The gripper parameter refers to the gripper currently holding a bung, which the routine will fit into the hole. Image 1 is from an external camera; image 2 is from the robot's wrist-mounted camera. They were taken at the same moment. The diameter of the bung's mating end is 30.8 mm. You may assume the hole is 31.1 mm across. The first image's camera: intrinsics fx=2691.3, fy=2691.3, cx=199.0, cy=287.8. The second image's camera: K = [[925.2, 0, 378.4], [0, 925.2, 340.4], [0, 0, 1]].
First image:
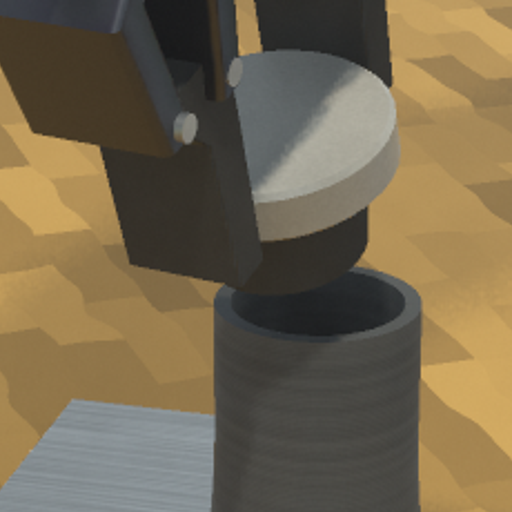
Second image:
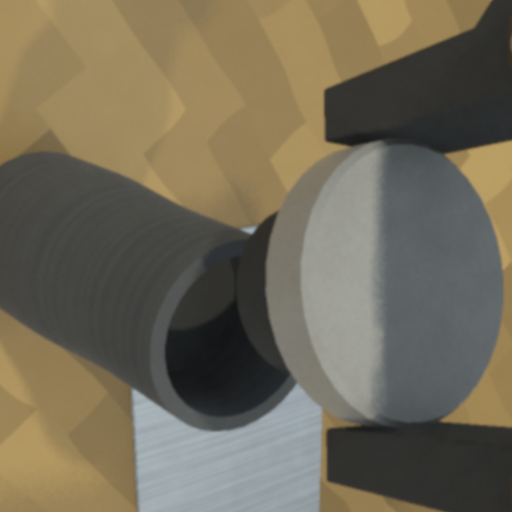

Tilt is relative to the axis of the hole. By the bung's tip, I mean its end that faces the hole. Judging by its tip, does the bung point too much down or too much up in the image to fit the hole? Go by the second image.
down
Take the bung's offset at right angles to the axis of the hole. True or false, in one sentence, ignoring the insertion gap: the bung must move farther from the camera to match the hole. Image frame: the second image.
True, it must move farther from the camera.
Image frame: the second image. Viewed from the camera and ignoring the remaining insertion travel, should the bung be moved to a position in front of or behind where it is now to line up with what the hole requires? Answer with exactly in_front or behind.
behind
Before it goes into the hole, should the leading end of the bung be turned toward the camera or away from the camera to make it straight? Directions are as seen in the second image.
toward
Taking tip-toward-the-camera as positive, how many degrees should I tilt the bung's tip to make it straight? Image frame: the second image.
6 degrees
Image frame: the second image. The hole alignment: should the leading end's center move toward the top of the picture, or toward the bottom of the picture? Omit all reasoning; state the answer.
down
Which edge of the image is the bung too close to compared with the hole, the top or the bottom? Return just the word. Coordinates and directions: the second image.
top
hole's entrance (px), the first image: (317, 301)
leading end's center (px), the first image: (285, 242)
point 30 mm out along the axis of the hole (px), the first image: (319, 140)
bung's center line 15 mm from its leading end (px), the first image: (273, 171)
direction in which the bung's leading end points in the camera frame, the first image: [0.15, 0.78, 0.61]
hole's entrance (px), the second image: (240, 337)
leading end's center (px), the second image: (306, 291)
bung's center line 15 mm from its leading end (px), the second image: (368, 287)
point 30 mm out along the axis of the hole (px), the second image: (346, 393)
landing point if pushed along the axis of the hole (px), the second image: (252, 268)
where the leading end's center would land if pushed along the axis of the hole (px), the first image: (284, 326)
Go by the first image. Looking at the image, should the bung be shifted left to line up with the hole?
No
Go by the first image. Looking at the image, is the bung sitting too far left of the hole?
Yes
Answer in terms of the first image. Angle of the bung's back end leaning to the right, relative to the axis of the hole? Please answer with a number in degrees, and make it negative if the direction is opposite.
-7
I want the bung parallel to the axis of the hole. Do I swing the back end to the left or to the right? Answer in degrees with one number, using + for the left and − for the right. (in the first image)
-7
